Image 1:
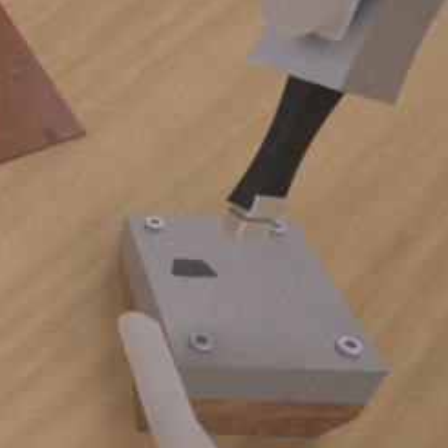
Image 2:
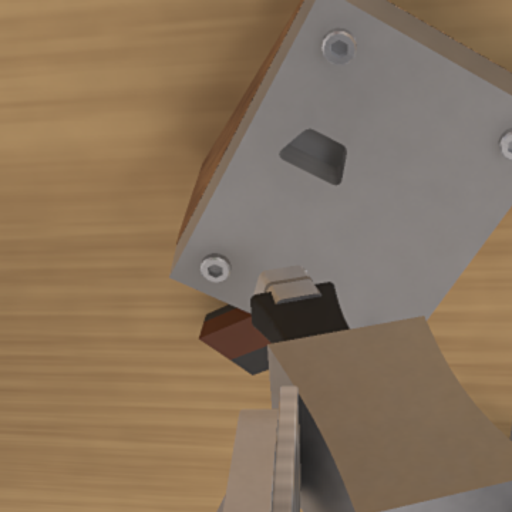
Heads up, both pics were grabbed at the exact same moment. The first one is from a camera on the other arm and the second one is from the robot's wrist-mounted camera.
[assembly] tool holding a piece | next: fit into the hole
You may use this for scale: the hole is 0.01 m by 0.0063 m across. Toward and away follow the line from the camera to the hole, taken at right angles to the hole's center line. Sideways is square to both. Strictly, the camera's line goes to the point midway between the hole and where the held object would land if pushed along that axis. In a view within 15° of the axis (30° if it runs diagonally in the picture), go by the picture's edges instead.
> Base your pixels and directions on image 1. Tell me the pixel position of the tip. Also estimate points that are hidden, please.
[239, 234]
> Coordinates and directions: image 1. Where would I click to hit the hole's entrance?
[191, 267]
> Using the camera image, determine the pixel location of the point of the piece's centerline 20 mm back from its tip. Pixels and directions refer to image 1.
[292, 131]
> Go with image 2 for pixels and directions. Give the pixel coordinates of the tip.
[282, 285]
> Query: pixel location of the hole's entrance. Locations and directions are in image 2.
[317, 155]
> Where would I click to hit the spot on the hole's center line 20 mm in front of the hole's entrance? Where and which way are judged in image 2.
[315, 227]
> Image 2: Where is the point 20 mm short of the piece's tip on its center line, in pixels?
[326, 359]
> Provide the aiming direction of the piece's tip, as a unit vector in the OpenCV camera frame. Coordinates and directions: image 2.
[-0.34, -0.54, 0.77]
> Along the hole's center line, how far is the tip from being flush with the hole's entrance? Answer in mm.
17 mm
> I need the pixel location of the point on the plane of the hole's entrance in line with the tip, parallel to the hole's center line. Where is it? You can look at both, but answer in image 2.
[287, 220]
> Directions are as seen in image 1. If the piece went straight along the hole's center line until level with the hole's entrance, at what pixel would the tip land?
[211, 302]
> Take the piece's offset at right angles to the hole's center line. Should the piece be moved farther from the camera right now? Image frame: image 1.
Yes
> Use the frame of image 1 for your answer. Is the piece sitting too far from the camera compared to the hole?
No
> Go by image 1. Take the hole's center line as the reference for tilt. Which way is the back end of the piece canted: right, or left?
It's canted right.
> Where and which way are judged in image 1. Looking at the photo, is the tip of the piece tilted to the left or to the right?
To the left.
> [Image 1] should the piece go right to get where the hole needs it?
no
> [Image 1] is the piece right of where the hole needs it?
yes
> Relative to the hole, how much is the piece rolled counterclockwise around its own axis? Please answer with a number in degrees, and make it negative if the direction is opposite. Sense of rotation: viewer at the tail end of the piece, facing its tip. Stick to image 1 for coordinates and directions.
29.0
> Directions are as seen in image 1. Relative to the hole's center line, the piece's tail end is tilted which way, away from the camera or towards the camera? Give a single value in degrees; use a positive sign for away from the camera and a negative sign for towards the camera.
18.4
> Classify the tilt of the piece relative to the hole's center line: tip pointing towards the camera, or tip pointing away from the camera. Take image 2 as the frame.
away
